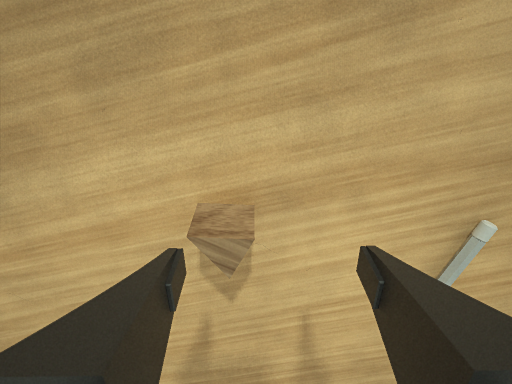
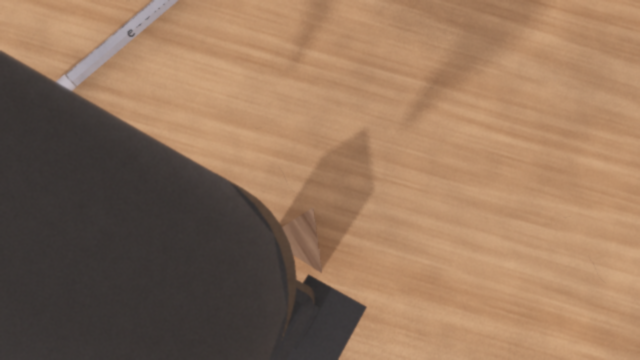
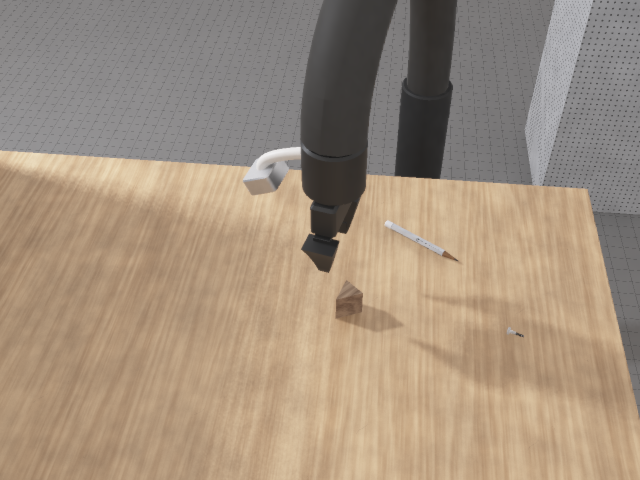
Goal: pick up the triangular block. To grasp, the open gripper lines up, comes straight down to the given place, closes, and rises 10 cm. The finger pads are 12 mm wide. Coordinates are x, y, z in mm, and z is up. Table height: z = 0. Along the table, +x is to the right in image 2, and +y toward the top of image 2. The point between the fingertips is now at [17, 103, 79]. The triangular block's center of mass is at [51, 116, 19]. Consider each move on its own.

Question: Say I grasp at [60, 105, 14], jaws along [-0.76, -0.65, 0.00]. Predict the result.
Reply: It's held firmly, and lifts cleanly.

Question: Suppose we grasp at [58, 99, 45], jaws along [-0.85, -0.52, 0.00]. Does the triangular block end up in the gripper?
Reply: No

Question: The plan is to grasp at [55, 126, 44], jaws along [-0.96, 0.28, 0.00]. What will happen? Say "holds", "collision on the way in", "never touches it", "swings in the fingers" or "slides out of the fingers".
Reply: never touches it

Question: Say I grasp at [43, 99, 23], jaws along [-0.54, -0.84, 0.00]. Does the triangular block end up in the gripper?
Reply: No

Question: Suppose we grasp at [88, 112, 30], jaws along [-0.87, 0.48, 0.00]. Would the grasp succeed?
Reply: No

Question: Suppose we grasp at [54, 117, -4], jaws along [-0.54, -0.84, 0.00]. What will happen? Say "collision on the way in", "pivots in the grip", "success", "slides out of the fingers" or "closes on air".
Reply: collision on the way in
